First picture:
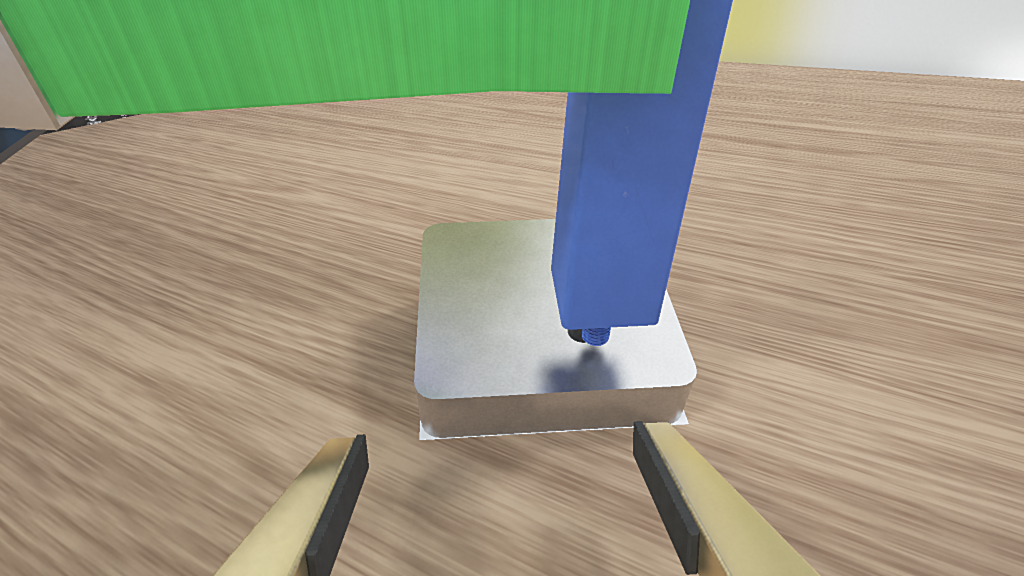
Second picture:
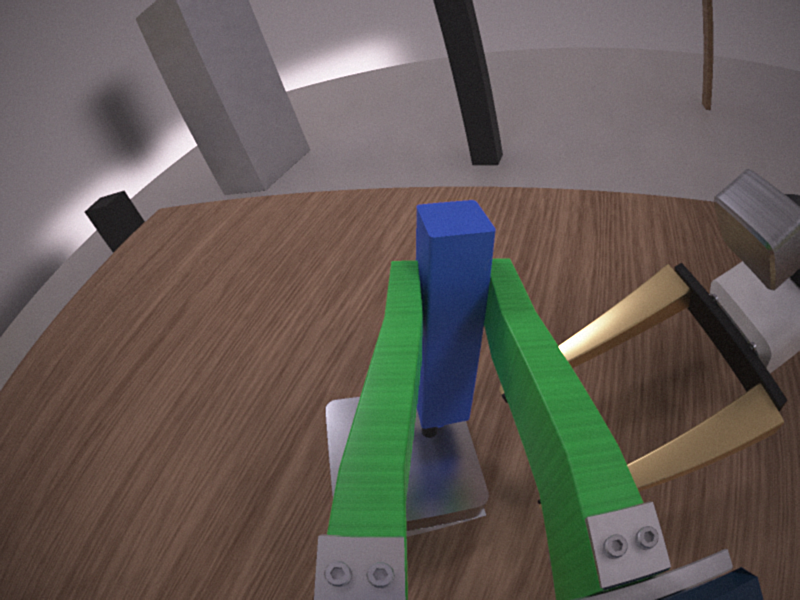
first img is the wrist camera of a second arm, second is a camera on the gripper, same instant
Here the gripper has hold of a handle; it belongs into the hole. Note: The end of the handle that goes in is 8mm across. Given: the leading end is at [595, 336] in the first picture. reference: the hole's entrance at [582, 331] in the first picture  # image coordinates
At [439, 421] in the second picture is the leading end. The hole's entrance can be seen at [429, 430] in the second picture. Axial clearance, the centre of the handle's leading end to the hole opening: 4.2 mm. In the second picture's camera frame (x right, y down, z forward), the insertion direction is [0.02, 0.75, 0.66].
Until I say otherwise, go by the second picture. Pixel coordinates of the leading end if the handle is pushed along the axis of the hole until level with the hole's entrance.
[438, 425]

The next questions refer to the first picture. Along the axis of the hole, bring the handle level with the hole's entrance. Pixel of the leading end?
[593, 346]

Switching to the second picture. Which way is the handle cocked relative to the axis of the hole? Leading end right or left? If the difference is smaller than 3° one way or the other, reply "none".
none

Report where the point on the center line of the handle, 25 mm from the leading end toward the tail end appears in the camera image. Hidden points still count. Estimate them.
[441, 395]

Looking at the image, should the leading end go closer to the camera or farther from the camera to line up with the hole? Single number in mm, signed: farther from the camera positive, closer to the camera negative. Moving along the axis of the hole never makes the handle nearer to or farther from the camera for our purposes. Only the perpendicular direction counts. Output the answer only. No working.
-4

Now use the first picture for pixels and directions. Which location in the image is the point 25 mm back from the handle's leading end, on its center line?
[605, 270]

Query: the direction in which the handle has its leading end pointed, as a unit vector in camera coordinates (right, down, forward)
[-0.01, 0.73, 0.68]

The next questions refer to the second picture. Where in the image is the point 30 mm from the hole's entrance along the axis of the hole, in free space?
[431, 400]

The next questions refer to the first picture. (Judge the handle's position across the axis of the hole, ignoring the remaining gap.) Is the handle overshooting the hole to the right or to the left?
right

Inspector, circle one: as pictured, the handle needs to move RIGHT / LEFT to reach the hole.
Left
